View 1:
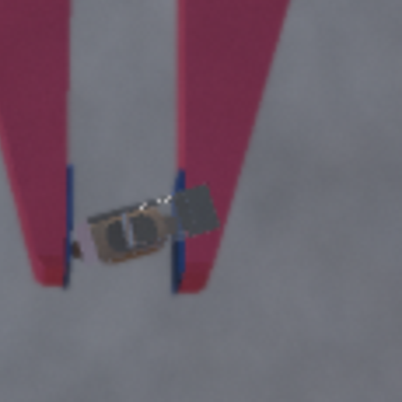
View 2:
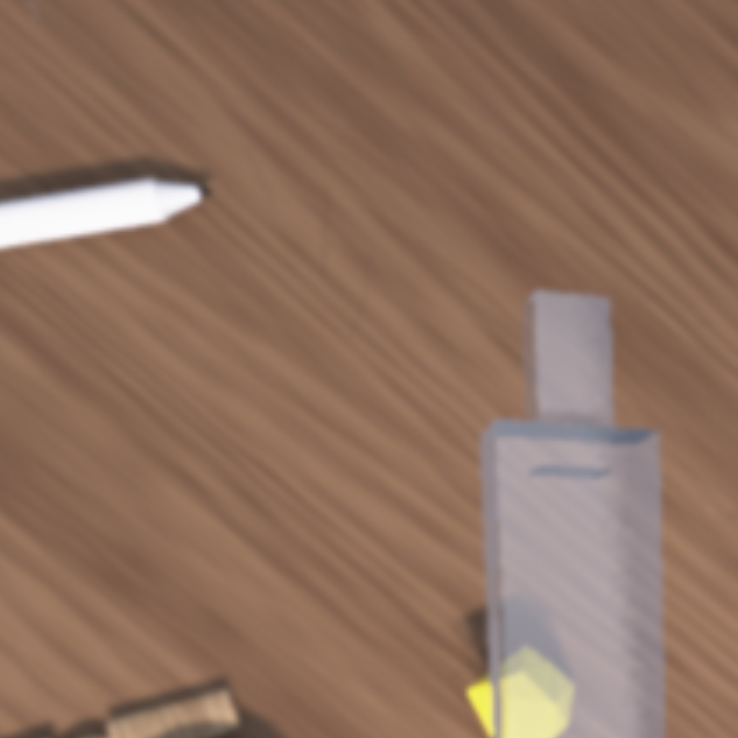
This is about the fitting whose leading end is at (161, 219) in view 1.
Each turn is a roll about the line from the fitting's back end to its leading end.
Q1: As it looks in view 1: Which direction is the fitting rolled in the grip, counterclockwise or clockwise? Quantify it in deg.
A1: 19 degrees counterclockwise
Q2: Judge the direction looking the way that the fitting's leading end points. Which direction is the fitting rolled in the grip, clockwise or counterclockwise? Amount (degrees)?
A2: 19 degrees clockwise
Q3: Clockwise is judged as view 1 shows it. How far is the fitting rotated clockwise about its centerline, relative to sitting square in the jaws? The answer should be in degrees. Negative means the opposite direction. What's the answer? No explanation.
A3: -19
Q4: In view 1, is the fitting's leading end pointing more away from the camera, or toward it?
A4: toward
